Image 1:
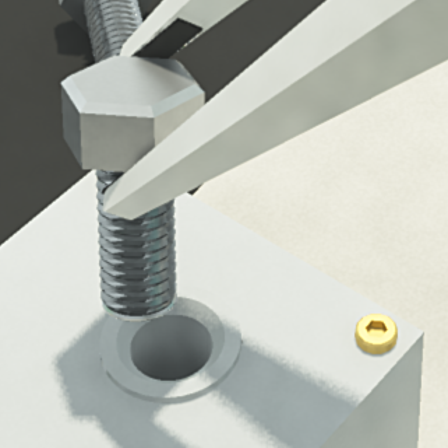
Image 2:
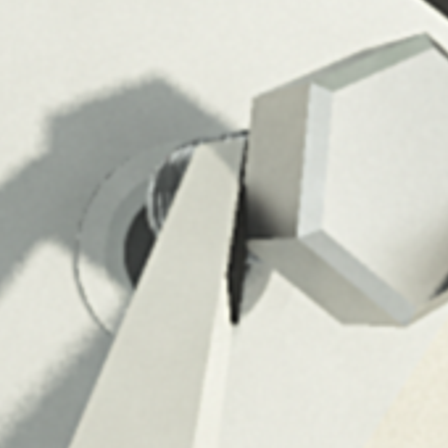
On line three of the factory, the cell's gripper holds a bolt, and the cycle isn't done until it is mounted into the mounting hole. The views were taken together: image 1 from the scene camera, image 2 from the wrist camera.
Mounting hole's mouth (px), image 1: [170, 339]
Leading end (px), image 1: [139, 302]
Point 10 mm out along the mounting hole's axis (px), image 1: [166, 297]
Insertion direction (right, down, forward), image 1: [-0.01, 0.79, 0.61]
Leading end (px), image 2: [202, 201]
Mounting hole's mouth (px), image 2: [191, 250]
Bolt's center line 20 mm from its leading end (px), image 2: [304, 189]
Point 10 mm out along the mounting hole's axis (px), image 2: [204, 248]
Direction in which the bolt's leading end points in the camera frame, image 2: [-0.54, 0.14, 0.83]
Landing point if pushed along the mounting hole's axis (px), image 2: [190, 206]
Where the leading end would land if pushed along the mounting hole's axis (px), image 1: [142, 339]
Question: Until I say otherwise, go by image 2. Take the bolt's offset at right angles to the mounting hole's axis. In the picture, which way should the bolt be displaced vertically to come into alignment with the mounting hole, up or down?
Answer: Down
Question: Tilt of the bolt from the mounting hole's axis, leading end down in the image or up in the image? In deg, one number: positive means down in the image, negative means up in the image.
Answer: 0
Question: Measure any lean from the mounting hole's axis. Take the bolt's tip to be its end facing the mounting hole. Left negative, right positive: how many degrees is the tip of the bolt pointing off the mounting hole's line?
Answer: -17°
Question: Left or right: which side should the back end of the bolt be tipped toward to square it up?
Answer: Left
